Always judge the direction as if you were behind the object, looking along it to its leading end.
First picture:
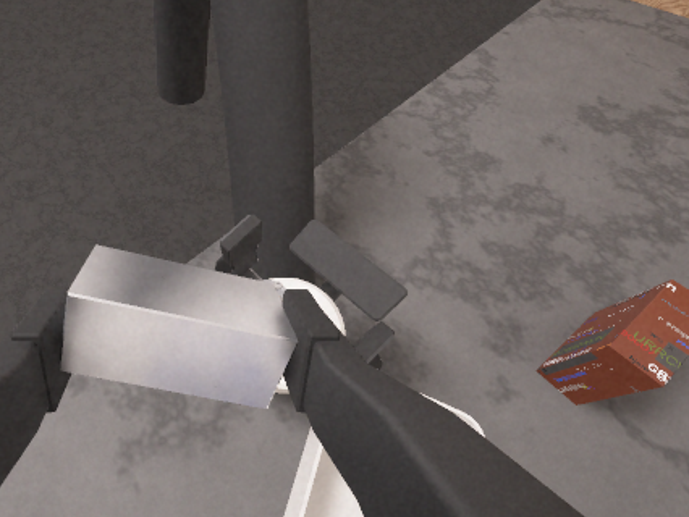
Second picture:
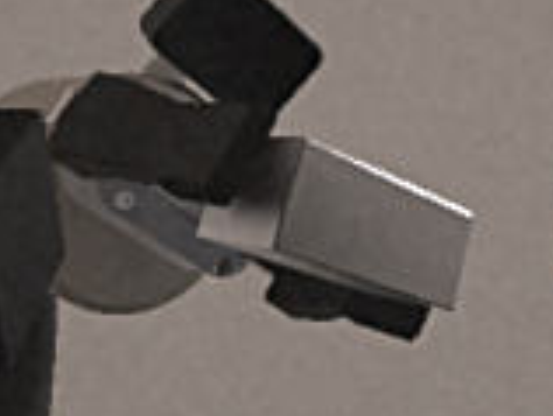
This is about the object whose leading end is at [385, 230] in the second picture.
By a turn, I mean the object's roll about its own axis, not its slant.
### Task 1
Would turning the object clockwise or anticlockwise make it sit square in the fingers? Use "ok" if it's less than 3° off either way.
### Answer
anticlockwise
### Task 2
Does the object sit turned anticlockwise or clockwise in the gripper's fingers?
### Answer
clockwise
